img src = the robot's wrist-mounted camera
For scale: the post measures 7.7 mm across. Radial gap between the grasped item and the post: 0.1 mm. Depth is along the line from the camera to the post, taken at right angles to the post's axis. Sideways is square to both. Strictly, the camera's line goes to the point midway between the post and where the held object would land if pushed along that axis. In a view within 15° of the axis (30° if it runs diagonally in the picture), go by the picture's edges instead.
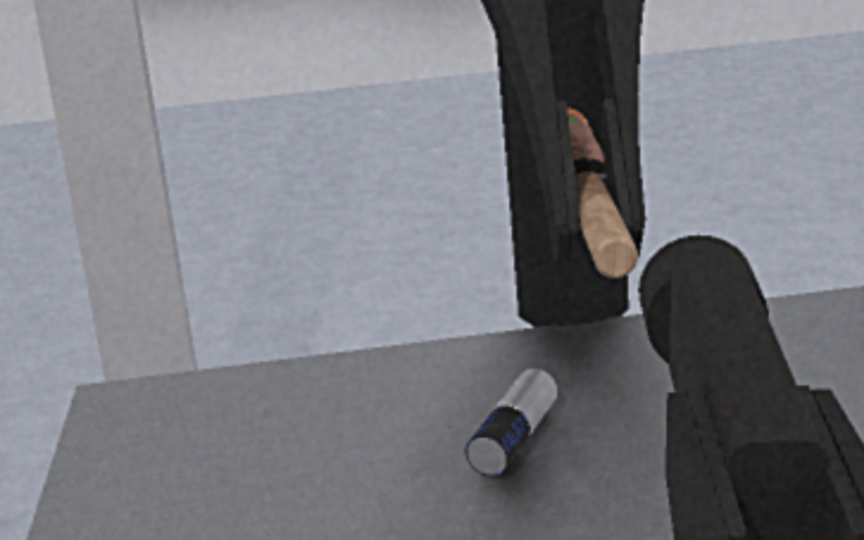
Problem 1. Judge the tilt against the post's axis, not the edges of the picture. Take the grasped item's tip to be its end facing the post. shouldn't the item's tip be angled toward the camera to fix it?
no

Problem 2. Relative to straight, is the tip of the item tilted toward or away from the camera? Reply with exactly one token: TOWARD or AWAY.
TOWARD

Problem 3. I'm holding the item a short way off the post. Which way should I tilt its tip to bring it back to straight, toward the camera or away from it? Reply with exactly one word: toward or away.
away

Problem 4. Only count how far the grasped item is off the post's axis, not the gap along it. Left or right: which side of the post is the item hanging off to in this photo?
right

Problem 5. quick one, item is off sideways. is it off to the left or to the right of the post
to the right

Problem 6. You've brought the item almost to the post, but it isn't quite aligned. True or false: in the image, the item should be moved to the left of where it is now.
True

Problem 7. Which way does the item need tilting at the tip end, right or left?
Left

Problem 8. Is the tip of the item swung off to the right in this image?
Yes.

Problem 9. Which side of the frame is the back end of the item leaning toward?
Left
